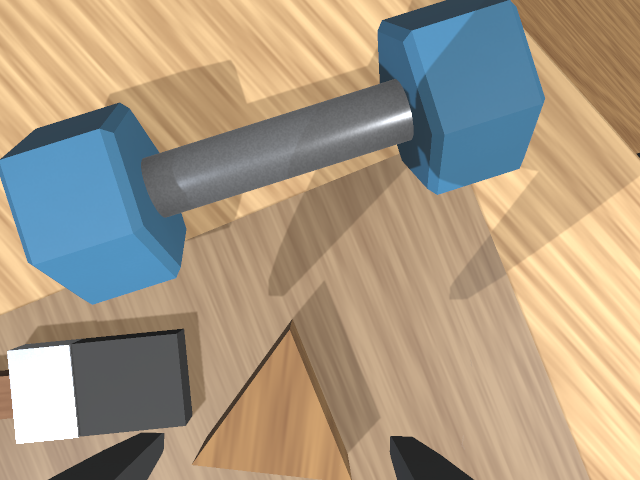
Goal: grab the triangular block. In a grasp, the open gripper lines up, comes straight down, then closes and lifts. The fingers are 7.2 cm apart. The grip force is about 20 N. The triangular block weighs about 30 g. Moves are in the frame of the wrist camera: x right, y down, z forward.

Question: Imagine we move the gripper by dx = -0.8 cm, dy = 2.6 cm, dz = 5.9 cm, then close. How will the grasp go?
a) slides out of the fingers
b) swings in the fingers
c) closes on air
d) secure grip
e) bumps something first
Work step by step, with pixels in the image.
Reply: Open fingertips: [188, 444] and [352, 446]
Their height above the table: 0.5 cm
Way in: clear.
The fingers overlap it by 2.2 cm from their tips.
Width at the pads: 6.2 cm
Once gripped, the pads press on it about 10° from head-on.
Weight: about 30 g
Center of mass: [280, 413], 1.9 cm horizontally from the middle of where it's gripped
The pads can hold that.
Answer: d

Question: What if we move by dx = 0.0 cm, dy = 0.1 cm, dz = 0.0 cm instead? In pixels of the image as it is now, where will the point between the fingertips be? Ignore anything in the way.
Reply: [277, 447]
